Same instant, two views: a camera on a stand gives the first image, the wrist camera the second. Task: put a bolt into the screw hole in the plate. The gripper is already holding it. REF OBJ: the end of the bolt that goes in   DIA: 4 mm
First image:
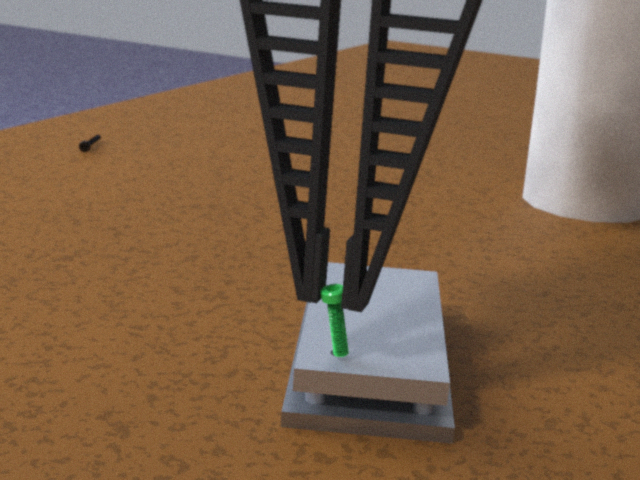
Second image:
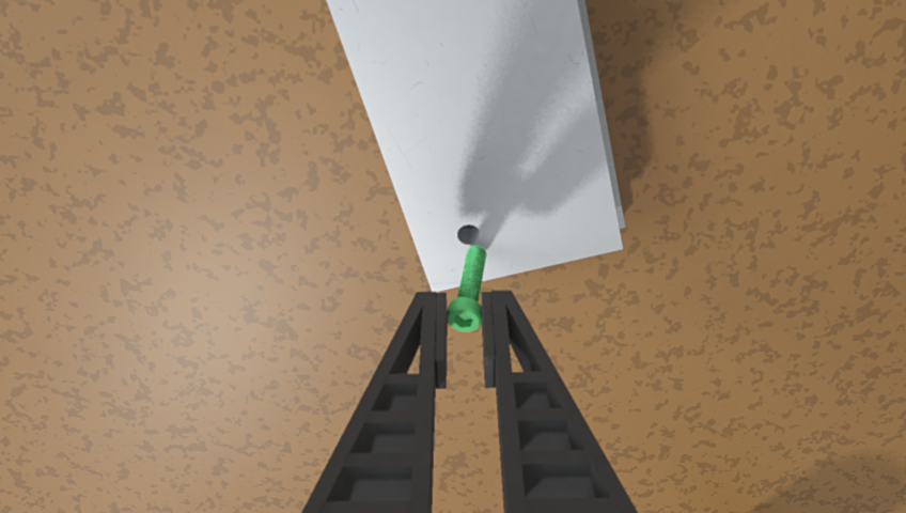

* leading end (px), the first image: x=341, y=353
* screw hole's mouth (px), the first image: x=339, y=353
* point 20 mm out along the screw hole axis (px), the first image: x=344, y=280
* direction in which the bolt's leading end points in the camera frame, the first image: [0.12, 0.91, 0.39]
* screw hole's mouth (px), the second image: x=468, y=234
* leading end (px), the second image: x=476, y=253
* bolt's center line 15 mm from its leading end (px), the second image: x=466, y=307
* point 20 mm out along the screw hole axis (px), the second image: x=470, y=296
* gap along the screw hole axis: 1.6 mm
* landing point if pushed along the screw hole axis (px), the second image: x=476, y=248
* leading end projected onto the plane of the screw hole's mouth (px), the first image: x=340, y=359

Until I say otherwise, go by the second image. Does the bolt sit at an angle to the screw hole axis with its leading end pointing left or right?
right

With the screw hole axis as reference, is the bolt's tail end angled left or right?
left

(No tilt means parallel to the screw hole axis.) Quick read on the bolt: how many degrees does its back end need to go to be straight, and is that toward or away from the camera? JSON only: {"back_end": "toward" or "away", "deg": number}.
{"back_end": "toward", "deg": 7.2}

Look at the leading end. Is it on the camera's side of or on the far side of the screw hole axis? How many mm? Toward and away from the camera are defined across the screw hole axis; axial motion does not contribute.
far side, 3.2 mm

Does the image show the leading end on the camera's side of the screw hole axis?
no
